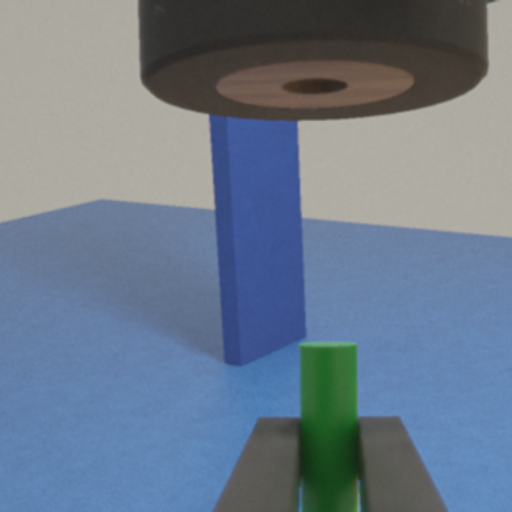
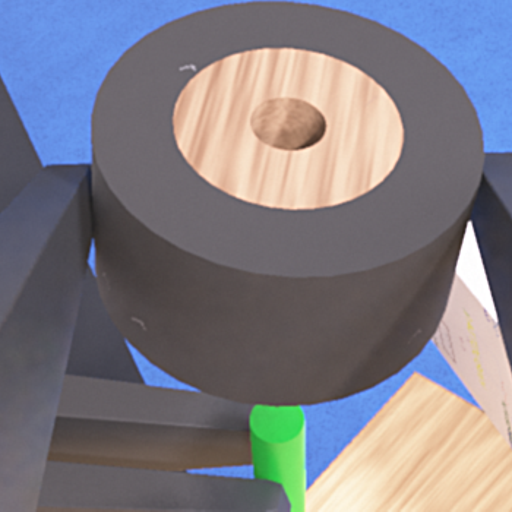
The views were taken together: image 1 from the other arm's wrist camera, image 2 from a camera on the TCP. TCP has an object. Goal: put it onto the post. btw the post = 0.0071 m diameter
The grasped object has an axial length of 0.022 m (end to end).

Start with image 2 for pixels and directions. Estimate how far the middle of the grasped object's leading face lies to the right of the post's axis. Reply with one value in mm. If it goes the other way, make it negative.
+0.2

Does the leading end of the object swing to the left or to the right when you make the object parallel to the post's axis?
right

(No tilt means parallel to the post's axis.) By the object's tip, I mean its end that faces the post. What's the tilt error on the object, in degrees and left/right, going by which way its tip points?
6° left

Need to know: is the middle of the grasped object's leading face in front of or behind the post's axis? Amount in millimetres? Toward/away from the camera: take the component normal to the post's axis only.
behind, 1.3 mm
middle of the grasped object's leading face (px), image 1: [314, 86]
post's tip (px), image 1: [328, 344]
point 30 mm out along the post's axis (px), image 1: [326, 88]
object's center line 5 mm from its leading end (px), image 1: [313, 43]
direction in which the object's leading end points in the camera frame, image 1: [0.03, 1.00, 0.02]
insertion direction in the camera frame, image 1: [0.01, 0.99, 0.11]
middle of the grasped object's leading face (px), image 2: [272, 259]
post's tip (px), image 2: [277, 419]
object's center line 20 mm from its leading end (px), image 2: [287, 134]
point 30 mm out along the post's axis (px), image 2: [271, 269]
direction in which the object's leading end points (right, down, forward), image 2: [-0.06, 0.74, 0.67]
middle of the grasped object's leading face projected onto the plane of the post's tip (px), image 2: [278, 410]
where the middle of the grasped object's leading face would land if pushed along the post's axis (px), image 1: [317, 344]

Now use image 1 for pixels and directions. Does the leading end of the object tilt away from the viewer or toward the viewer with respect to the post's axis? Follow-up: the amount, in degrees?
toward, 6 degrees

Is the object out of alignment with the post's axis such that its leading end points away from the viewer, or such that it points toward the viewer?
toward
